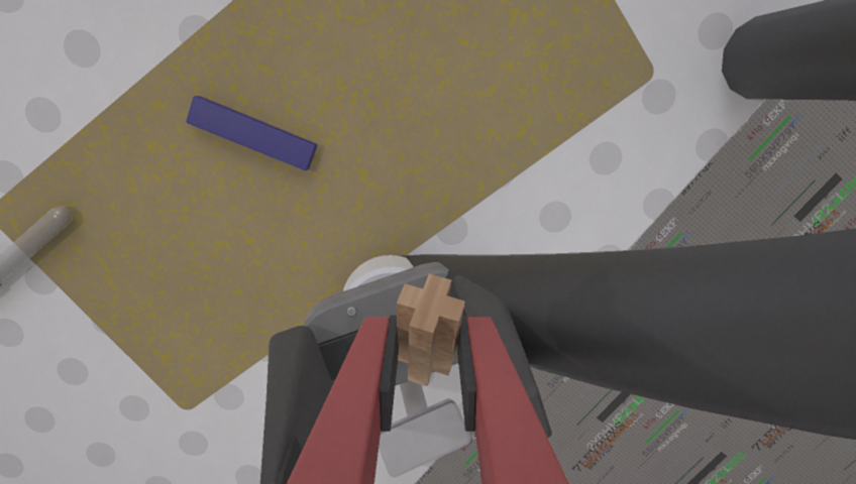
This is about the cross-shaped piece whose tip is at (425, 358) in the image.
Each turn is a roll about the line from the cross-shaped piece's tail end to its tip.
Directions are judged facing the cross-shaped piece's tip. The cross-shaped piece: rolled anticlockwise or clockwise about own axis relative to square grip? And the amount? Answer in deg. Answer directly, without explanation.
Anticlockwise, 18°

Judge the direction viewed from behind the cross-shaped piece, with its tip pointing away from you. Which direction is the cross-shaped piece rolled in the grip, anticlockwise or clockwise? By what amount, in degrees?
Clockwise, 18°
